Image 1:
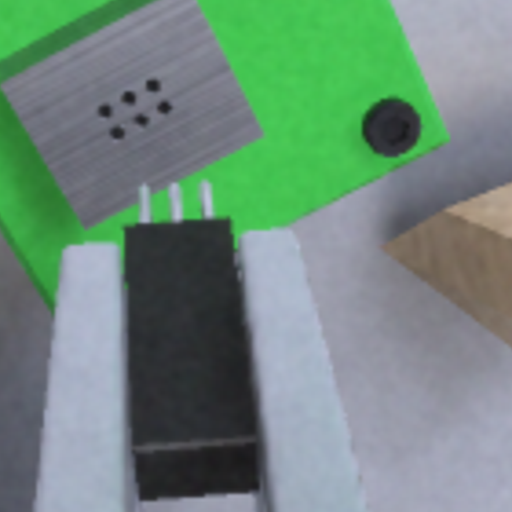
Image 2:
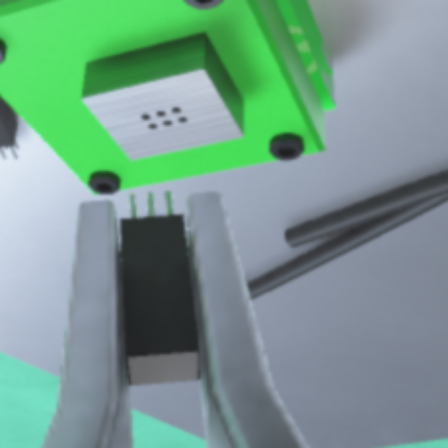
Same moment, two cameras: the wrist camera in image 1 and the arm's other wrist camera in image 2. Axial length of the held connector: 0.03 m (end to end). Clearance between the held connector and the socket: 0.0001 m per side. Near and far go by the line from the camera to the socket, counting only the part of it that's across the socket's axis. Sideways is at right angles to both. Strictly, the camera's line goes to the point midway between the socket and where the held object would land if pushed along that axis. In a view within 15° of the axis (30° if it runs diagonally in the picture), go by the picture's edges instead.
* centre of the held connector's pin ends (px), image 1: (175, 198)
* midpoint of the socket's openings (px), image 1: (135, 110)
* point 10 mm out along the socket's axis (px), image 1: (150, 146)
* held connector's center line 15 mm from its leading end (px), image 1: (185, 323)
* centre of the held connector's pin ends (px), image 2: (150, 201)
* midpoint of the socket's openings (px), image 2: (164, 118)
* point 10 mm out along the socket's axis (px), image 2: (160, 173)
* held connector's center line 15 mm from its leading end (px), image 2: (156, 278)
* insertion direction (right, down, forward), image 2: [0.05, -0.88, 0.47]
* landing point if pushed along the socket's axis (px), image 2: (157, 108)
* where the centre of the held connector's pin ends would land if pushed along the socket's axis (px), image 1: (147, 133)
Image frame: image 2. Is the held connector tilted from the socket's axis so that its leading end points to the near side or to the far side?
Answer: far side
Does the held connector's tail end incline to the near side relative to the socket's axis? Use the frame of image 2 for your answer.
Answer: yes
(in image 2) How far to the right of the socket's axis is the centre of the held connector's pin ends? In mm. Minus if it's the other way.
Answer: -1
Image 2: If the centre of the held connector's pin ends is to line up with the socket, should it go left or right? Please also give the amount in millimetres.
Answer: 1 mm right
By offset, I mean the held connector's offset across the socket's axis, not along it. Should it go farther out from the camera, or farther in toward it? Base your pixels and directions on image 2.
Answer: Farther out from the camera, 2 mm.
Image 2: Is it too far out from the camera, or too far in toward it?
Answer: Too far in toward the camera, 2 mm.
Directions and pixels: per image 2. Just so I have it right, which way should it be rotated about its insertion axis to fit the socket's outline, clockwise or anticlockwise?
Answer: Anticlockwise
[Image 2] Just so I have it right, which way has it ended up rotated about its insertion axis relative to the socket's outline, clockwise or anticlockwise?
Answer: Clockwise
